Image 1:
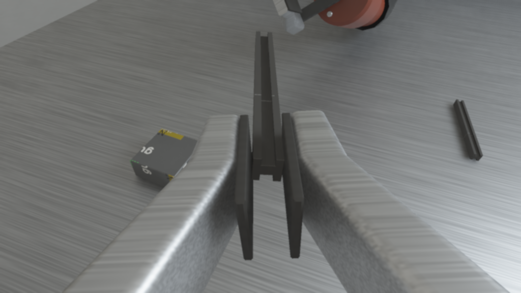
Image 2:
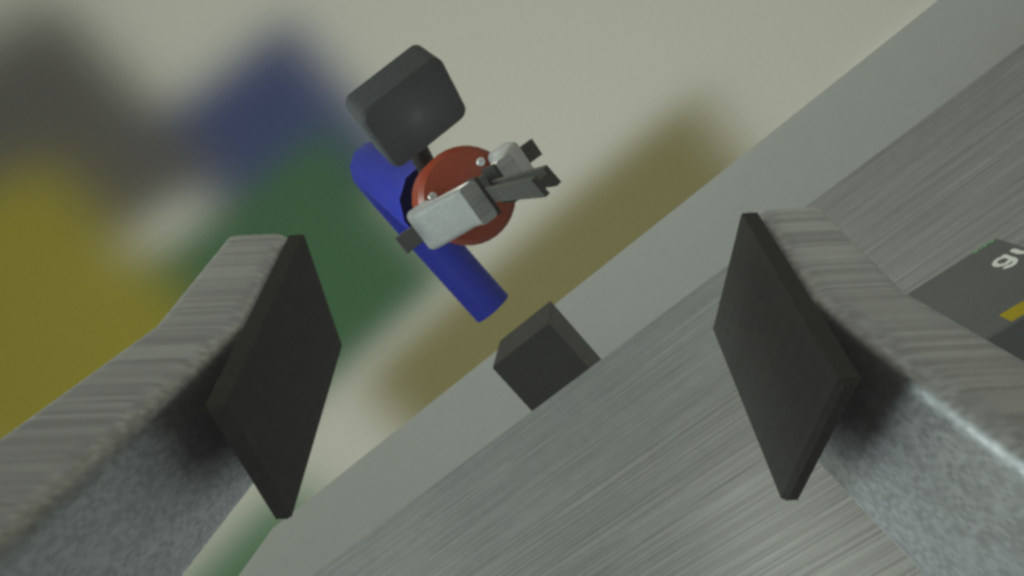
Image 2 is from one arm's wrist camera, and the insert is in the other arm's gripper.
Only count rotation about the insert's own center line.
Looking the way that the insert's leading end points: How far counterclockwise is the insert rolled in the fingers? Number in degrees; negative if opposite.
-7
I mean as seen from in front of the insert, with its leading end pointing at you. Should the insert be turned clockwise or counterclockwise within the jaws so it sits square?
Clockwise
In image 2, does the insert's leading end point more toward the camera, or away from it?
Toward
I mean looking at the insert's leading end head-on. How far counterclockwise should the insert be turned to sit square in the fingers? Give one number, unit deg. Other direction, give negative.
-7
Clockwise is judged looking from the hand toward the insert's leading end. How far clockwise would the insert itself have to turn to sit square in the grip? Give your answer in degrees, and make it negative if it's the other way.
-7
